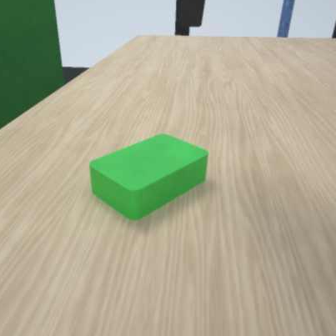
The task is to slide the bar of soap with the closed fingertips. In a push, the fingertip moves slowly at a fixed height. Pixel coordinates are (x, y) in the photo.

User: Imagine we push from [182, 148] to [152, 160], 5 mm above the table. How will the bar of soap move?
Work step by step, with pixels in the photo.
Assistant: In the photo, it goes mostly left.
The center of mass is at [150, 171]. Projected to the push's height, it's at [150, 179].
The push's line passes above the center of mass.
Pushing left, above the center of mass, turns it counterclockwise.
Answer: It slides, and turns counterclockwise by about 15° (seen from above).
